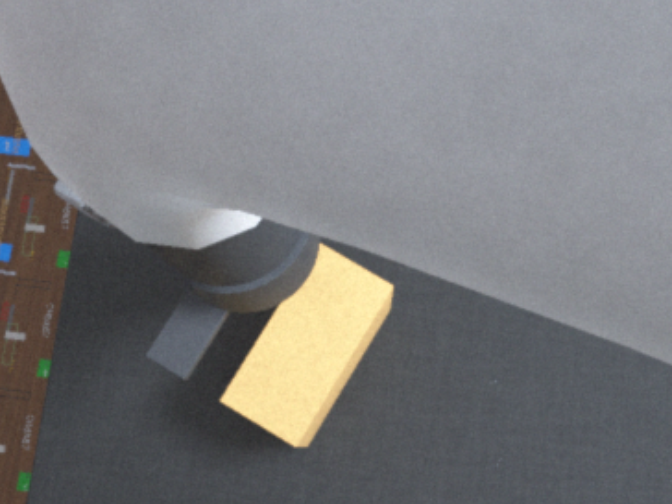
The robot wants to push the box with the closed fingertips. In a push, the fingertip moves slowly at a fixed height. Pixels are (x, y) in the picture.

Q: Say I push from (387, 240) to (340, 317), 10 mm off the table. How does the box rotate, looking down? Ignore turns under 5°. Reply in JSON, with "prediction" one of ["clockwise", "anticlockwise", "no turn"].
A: {"prediction": "no turn"}
